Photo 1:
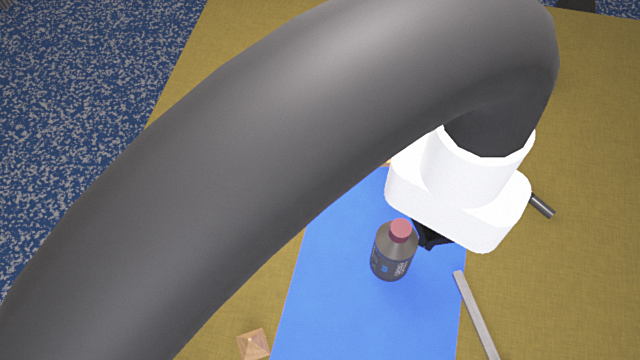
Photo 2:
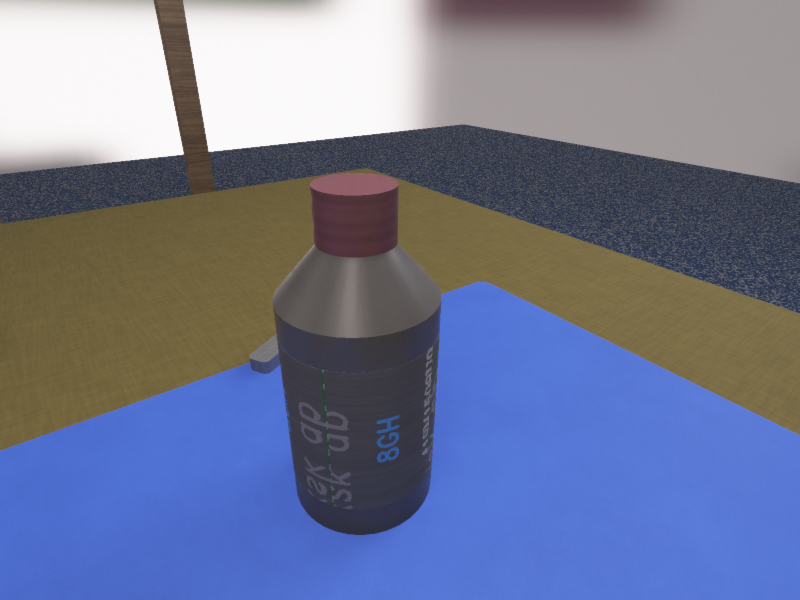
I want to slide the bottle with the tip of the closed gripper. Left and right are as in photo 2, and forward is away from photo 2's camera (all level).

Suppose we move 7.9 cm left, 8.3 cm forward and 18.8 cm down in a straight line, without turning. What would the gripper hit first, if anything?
Nothing
